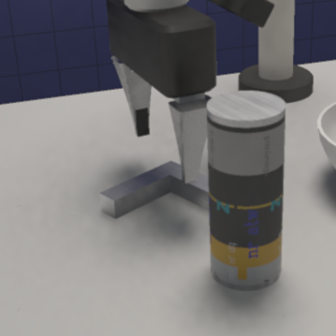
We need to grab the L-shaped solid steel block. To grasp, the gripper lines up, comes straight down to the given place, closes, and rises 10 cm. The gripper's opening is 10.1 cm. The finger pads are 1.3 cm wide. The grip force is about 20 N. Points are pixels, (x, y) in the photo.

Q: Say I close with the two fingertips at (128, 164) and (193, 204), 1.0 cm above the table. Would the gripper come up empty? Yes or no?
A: No
